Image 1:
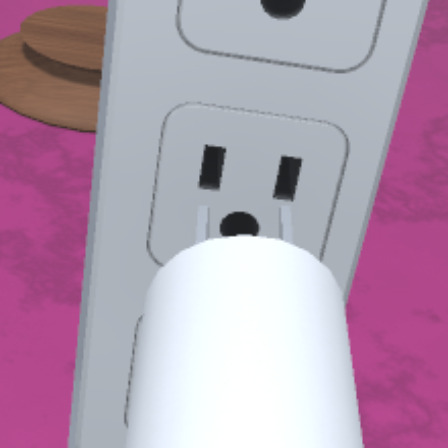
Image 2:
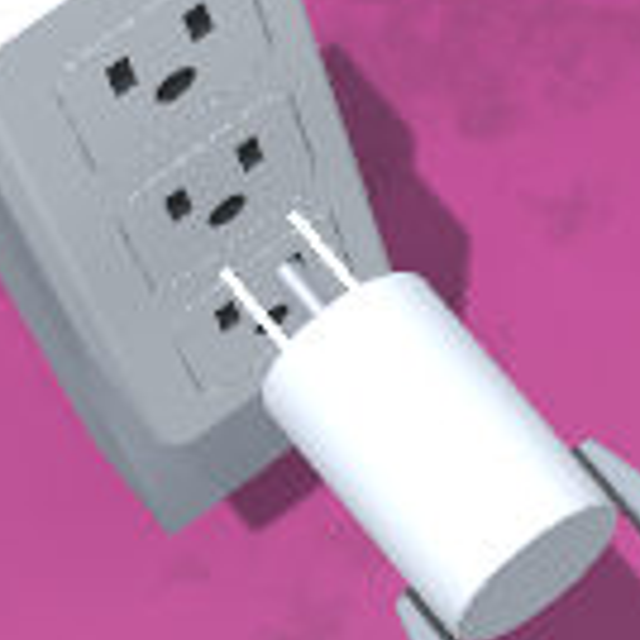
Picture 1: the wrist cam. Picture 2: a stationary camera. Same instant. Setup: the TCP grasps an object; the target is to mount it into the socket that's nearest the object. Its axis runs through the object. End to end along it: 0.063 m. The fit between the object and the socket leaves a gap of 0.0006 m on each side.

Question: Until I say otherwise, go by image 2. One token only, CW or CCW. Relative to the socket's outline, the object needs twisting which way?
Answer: CW

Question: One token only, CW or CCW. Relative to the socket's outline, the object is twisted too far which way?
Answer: CCW

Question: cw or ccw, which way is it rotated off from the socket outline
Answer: ccw

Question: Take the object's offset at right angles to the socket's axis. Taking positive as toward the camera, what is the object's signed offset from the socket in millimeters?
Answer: -2 mm

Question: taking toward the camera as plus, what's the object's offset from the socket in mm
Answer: -2 mm

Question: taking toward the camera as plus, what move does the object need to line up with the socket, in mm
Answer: +2 mm
